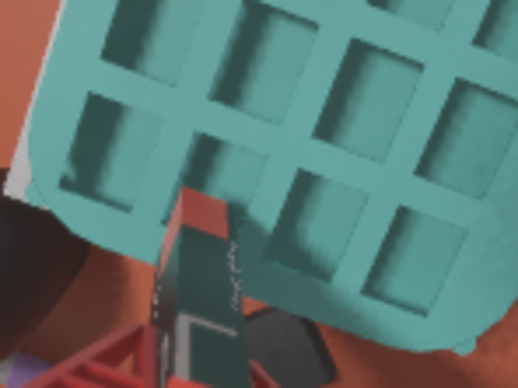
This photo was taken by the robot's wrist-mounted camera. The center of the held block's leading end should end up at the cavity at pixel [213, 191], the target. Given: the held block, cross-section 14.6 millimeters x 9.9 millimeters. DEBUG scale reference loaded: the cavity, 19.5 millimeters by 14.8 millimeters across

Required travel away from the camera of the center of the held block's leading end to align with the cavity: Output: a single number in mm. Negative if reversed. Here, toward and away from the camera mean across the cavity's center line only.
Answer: -6.6

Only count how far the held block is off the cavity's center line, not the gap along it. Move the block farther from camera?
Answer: No

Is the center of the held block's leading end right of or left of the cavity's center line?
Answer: Left

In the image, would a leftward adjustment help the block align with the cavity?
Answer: No

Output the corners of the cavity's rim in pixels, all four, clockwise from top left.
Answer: (194, 129), (268, 156), (231, 250), (159, 224)

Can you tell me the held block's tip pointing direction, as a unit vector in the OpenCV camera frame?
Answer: [0.01, -0.38, 0.92]

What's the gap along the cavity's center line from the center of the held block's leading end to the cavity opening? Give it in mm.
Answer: Hard to tell when looking along the axis: about 0 to 21 mm. A look from the side would settle it.

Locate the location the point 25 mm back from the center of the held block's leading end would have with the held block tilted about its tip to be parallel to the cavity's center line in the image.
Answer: (194, 272)

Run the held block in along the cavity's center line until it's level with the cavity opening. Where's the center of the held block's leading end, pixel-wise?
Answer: (194, 225)

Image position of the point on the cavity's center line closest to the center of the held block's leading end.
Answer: (214, 196)
